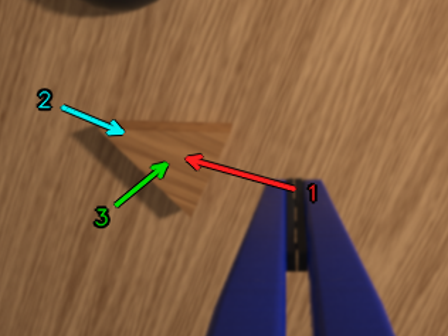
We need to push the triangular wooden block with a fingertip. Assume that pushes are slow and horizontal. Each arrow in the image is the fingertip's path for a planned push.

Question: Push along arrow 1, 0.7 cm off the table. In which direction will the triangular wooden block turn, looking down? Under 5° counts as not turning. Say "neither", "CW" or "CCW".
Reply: neither
